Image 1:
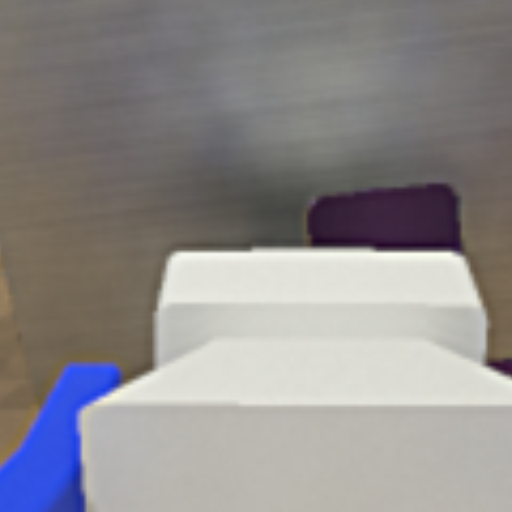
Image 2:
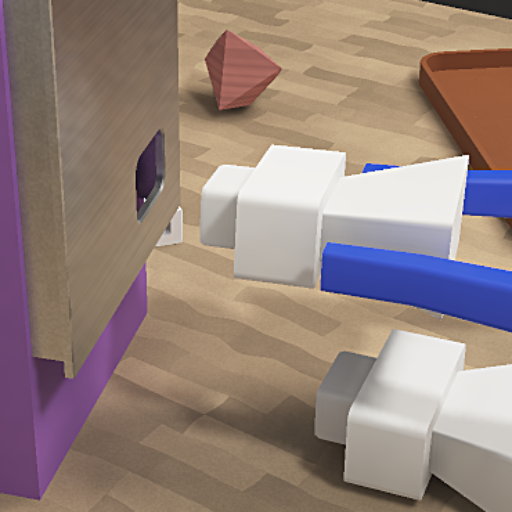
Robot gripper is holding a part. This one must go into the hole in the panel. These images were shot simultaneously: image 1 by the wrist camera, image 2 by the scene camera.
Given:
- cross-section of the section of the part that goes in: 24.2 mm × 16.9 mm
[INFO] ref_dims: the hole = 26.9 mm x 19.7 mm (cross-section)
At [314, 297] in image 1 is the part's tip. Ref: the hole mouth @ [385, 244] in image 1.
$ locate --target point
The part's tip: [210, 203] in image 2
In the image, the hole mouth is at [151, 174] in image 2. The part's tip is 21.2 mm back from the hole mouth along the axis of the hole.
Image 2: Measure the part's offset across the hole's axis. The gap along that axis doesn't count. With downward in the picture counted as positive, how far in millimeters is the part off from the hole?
+6 mm
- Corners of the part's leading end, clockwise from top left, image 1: [243, 249], [386, 250], [382, 342], [244, 341]
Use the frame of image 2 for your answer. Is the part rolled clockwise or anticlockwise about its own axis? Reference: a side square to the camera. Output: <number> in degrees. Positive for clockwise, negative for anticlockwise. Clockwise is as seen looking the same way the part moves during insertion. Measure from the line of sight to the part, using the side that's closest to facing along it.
-20.7
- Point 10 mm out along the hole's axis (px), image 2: [184, 178]
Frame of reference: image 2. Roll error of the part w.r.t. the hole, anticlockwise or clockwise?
Clockwise
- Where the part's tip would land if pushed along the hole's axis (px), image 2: [137, 195]
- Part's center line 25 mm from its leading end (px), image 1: [318, 359]
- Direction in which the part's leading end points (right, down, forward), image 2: [-0.96, -0.13, 0.25]
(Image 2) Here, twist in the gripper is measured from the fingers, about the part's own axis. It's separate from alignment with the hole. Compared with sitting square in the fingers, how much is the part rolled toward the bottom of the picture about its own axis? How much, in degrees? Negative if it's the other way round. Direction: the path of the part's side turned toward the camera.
-0.6
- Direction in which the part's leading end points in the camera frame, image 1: [-0.01, -0.46, 0.89]
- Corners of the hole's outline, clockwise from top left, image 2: [163, 124], [164, 184], [137, 226], [135, 163]
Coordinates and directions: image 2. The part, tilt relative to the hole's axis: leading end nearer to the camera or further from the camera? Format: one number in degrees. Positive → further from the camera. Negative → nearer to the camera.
-0.9
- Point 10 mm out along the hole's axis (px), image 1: [389, 264]
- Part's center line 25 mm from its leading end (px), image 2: [300, 214]
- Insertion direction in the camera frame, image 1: [0.00, -0.45, 0.89]
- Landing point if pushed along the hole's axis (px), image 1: [313, 253]
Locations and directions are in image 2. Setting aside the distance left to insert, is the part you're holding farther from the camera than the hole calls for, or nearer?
Nearer
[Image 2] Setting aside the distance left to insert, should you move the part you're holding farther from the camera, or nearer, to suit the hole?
Farther
